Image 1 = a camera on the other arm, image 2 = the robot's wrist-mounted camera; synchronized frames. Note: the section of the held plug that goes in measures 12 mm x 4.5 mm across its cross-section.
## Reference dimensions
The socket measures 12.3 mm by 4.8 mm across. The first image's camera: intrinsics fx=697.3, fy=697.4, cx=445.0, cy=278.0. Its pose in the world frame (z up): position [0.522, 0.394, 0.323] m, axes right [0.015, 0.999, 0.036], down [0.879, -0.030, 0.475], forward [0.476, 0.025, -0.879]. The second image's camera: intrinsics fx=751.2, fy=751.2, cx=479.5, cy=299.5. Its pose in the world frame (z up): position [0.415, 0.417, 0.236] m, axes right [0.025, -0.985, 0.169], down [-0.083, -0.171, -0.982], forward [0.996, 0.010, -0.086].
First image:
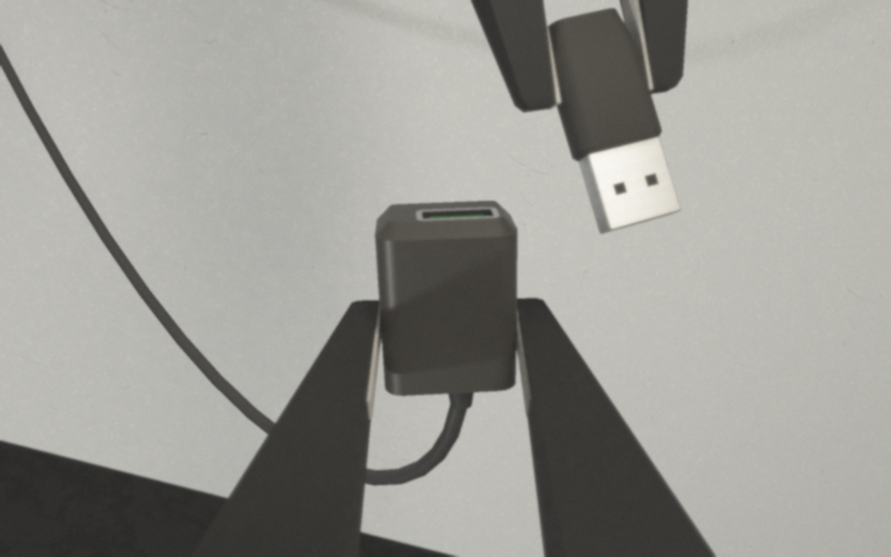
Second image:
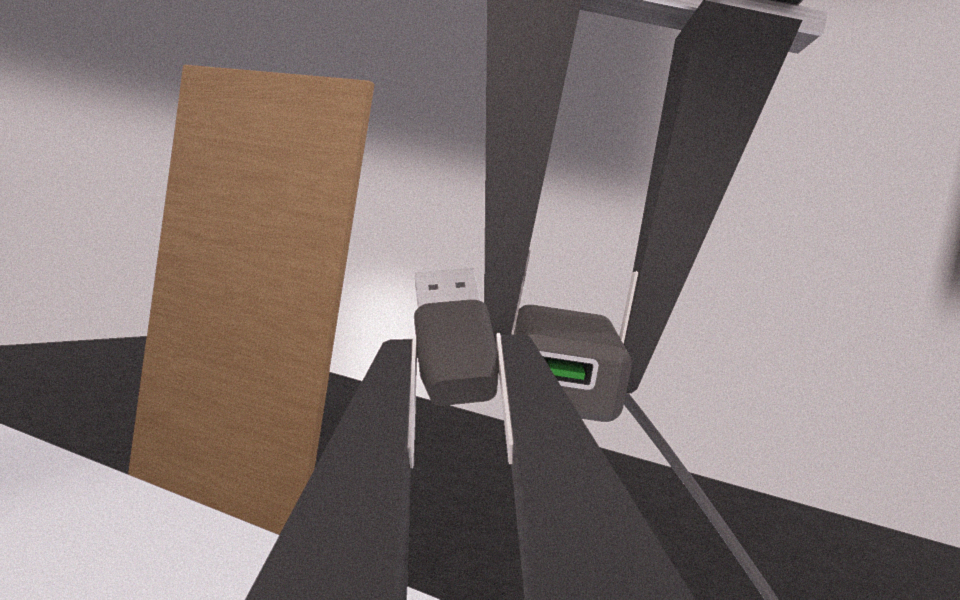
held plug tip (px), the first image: (640, 222)
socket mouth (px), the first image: (457, 214)
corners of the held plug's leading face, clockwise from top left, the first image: (599, 235), (610, 230), (682, 210), (668, 215)
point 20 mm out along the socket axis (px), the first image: (454, 96)
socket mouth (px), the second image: (562, 370)
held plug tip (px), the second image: (444, 278)
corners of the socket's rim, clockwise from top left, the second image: (535, 354), (594, 363), (590, 385), (531, 376)
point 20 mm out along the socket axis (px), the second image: (570, 403)
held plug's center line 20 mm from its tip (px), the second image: (455, 342)
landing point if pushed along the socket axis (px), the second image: (445, 276)
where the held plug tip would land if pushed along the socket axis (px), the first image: (639, 235)

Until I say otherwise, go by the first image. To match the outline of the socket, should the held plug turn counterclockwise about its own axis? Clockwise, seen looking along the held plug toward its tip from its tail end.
no

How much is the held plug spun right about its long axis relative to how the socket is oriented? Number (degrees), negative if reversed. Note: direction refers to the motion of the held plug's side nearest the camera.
+9.8

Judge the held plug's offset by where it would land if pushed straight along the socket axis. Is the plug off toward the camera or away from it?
toward

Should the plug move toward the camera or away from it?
away

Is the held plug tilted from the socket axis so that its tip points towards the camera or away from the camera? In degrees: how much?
21.3° towards

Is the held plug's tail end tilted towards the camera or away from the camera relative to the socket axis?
away

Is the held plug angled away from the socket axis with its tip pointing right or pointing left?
right

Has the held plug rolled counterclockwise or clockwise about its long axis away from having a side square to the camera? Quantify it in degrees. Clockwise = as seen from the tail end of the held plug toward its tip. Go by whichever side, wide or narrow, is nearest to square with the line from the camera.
26.2° counterclockwise
